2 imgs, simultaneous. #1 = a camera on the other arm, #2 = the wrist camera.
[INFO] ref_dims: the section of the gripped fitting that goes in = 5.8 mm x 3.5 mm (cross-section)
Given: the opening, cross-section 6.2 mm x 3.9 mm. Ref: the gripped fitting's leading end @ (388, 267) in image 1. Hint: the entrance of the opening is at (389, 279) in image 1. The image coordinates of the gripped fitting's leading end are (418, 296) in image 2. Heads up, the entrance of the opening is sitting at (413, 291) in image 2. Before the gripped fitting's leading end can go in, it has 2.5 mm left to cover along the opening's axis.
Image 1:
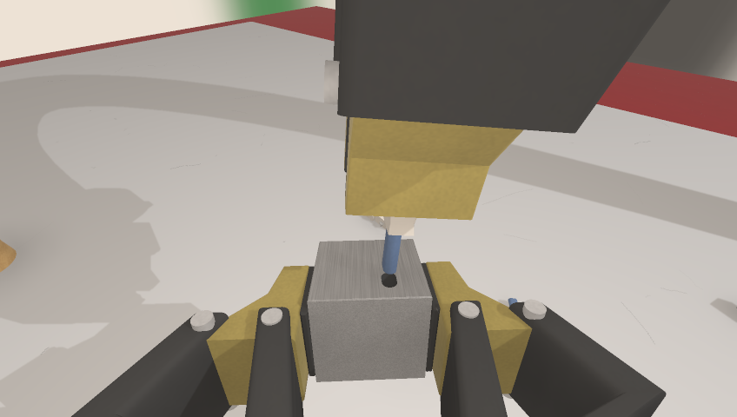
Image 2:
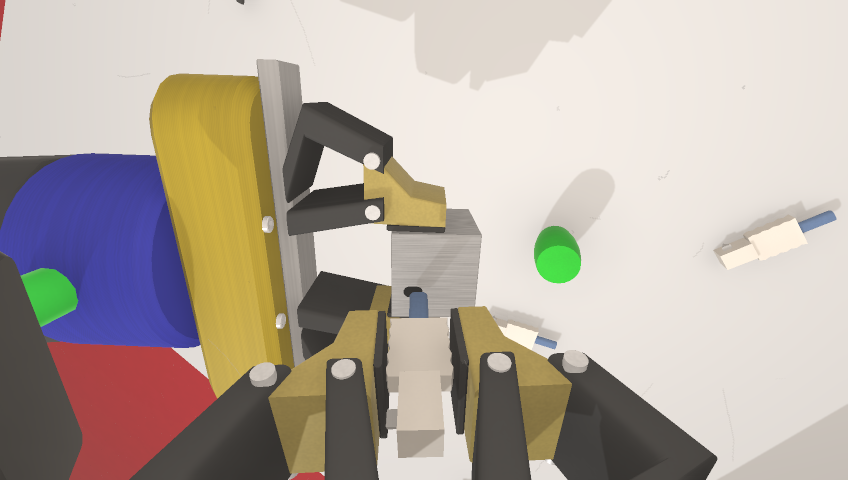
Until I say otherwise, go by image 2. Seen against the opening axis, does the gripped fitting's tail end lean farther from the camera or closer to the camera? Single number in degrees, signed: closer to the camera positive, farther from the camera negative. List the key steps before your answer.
If it were straight, the gripped fitting would be seen about 31° from end-on
It's seen about 36° from end-on
Its tail end leans 36 - 31 = 5° farther from the camera, so its tip points closer to the camera
Answer: -5
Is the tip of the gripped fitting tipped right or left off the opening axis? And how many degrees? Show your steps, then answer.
Tip at (418, 296)
30 mm back along its center line: (419, 368)
If it were straight, that would be at (421, 359)
The difference has a component of 1.9 px left
At about 4.1 px/mm, that's 1.9 / 4.1 = 0.5 mm
Its tail end leans asin(0.5 / 30) = 1° that way, so its tip points right
Answer: Right, 1 degree
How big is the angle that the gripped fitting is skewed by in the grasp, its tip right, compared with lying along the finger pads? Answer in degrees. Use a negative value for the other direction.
2
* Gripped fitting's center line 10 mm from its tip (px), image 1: (393, 234)
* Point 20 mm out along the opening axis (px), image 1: (390, 208)
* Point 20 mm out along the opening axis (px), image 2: (413, 328)
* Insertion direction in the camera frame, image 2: [-0.04, -0.37, 0.93]
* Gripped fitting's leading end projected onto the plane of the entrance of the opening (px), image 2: (418, 292)
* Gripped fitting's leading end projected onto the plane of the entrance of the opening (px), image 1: (388, 275)
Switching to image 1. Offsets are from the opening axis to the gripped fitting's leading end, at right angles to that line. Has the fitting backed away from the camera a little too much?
Yes
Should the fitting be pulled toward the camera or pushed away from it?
pulled
